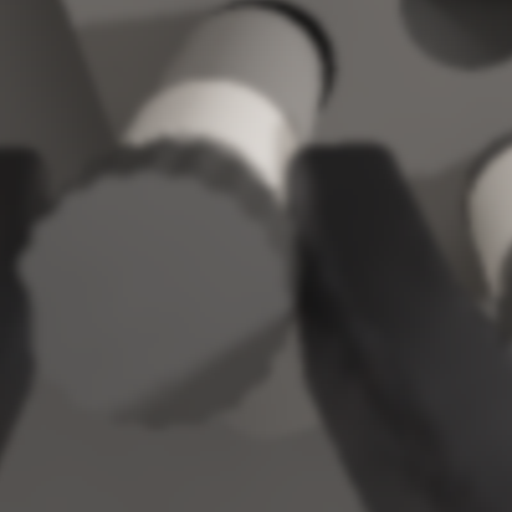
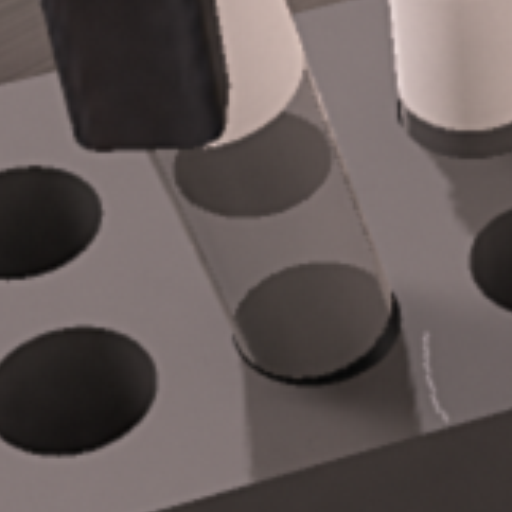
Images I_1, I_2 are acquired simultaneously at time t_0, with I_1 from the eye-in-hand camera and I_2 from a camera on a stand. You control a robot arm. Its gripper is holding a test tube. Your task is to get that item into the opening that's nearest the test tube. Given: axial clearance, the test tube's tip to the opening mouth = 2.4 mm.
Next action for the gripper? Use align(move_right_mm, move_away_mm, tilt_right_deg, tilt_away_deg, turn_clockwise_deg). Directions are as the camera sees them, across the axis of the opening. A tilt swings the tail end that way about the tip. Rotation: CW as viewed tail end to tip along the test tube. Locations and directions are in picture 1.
align(1.3, 0.1, 7, 9, 0)

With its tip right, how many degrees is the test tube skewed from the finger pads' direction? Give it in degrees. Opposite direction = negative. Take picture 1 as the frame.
8
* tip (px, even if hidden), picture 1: [248, 78]
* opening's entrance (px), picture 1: [259, 69]
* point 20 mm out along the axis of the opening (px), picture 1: [269, 142]
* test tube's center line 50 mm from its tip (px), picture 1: [189, 215]
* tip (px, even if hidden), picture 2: [314, 315]
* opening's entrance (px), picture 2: [316, 322]
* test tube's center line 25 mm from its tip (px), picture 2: [245, 151]
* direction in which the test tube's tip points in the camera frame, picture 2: [0.15, 0.57, 0.81]
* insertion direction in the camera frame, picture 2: [0.01, 0.69, 0.72]
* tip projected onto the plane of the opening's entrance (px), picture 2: [317, 332]
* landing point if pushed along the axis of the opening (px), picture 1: [247, 70]
